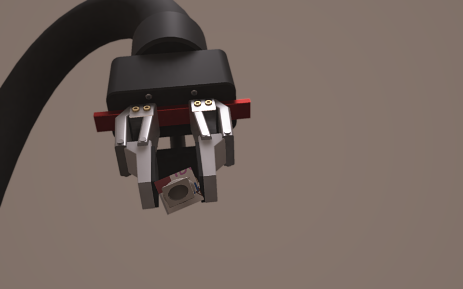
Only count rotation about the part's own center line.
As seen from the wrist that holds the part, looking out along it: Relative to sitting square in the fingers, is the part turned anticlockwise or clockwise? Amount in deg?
clockwise, 17 degrees
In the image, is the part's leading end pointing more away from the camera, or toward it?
toward
